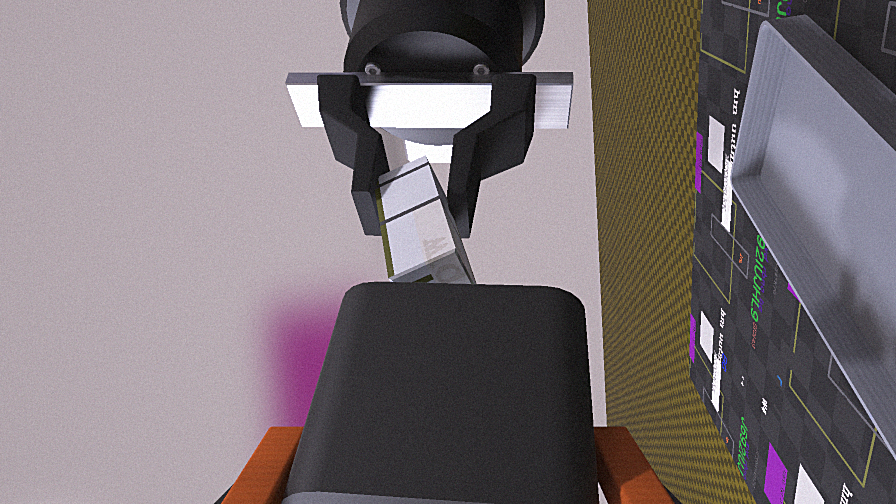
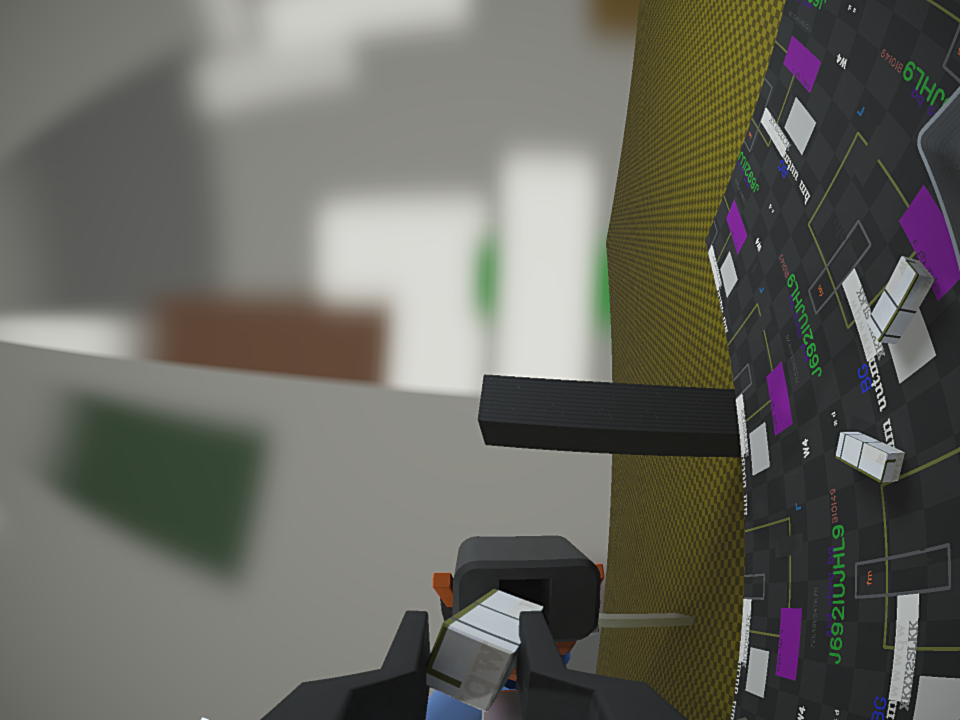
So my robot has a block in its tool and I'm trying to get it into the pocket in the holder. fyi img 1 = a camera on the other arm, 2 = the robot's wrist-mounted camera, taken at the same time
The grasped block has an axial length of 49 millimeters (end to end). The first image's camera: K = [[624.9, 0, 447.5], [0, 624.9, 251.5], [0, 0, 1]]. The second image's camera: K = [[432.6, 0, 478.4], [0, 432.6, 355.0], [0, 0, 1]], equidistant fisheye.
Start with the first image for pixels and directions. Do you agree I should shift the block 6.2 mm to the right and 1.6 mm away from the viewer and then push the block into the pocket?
No. Tilt the block's tail end 15° to the right and 10° toward the viewer, pivoting on its leading end. Turn it 19° anticlockwise, as seen from its tail end. Then make that move, and slide it straight in.
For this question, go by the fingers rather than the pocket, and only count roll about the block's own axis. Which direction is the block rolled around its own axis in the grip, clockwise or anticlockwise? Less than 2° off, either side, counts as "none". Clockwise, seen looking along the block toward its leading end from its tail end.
clockwise
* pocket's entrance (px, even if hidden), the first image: x=458, y=329
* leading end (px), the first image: x=436, y=290
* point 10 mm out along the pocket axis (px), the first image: x=462, y=296
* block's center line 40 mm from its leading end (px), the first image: x=414, y=203
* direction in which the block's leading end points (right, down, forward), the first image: [0.17, 0.56, -0.81]
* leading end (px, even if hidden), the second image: x=509, y=620
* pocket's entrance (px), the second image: x=525, y=603
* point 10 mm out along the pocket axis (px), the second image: x=528, y=613
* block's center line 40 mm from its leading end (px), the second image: x=475, y=657
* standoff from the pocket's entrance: 9.5 mm
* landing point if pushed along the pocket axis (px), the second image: x=507, y=610
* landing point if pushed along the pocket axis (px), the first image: x=431, y=321
